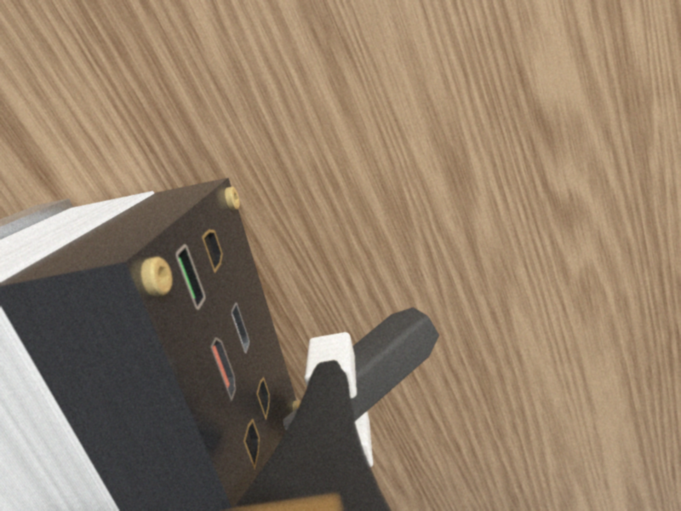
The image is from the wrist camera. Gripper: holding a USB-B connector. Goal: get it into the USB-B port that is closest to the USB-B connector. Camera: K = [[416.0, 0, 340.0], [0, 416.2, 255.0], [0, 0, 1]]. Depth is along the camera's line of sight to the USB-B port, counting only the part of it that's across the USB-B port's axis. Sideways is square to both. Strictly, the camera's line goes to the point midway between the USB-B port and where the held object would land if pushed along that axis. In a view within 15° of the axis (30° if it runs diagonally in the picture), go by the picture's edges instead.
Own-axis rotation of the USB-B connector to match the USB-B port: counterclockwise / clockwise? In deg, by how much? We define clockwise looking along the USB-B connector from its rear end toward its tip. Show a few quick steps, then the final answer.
Across its tip, its midline runs from (283, 425) to (300, 444)
Matched to the USB-B port, that would run from (283, 425) to (300, 444)
So it's rolled about 0°
So: 0 degrees

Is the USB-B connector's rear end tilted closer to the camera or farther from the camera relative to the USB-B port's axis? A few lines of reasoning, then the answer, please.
If it were straight, the USB-B connector would be seen about 76° from end-on
It's seen about 82° from end-on
Its rear end leans 82 - 76 = 6° farther from the camera, so its tip points closer to the camera
So: Farther

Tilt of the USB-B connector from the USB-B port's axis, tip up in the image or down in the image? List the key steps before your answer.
Tip at (292, 435)
30 mm back along its center line: (381, 359)
If it were straight, that would be at (408, 417)
The difference has a component of 62.1 px up in the image
At about 4.06 px/mm, that's 62.1 / 4.06 = 15.3 mm
Its rear end leans asin(15.3 / 30) = 31° that way, so its tip points down in the image
So: Down

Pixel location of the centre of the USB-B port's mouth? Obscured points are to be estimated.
(252, 441)

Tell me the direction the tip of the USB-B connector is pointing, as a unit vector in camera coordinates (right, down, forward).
[-0.78, 0.60, -0.20]

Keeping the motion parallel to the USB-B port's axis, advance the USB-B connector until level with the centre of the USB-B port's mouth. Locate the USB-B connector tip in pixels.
(252, 441)

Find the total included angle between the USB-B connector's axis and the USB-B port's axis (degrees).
31
